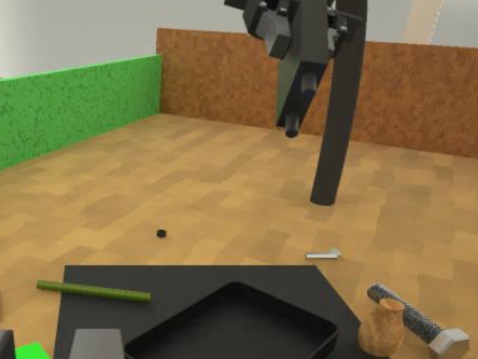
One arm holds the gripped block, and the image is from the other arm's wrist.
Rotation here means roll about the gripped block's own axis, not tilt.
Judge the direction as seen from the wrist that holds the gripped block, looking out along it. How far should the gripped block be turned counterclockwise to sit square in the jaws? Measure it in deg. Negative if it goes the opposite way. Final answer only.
9
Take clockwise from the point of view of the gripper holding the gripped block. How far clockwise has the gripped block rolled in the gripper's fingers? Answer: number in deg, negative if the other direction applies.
9
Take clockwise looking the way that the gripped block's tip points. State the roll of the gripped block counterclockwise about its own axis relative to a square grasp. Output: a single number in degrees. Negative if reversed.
-9
